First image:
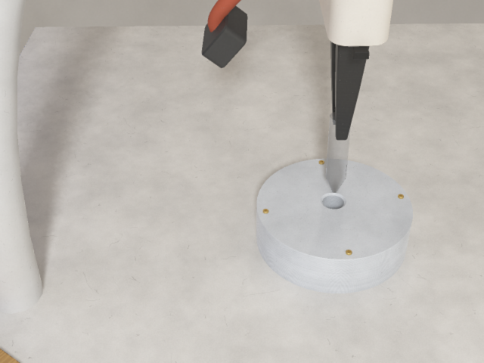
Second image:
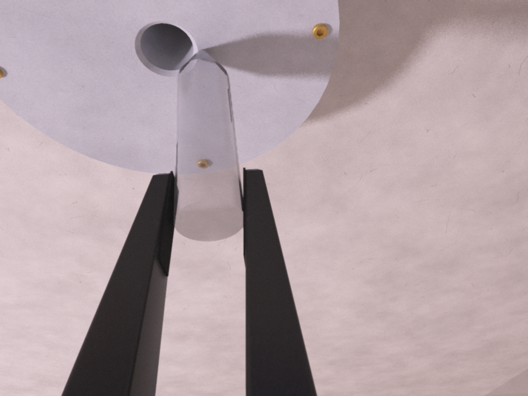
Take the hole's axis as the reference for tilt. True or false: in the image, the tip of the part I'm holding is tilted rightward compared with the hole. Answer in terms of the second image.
False

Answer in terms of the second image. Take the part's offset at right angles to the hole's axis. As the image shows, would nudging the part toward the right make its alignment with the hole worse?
Yes

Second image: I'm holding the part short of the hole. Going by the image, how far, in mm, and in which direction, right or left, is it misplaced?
14.0 mm, right
